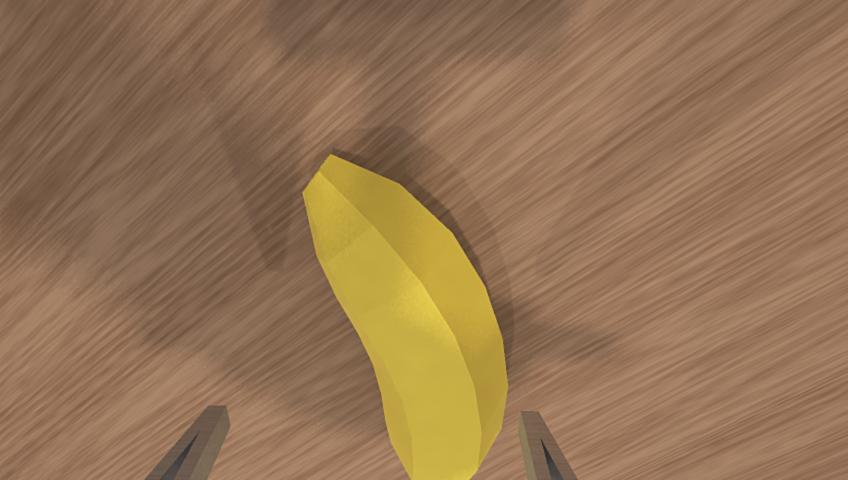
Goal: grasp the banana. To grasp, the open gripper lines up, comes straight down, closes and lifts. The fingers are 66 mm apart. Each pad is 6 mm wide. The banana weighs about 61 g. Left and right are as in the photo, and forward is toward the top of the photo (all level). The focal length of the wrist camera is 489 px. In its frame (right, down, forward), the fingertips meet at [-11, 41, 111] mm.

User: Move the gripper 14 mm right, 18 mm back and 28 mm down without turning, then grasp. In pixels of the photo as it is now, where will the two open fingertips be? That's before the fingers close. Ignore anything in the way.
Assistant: [322, 386] and [546, 390]

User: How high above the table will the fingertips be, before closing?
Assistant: 8 mm

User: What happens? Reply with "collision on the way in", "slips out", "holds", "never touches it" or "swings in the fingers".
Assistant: holds

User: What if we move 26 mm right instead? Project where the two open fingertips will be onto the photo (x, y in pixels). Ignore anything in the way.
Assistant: [342, 415] and [632, 421]

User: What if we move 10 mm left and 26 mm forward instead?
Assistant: [156, 321] and [481, 327]

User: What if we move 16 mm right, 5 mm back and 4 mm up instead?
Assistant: [295, 445] and [588, 450]
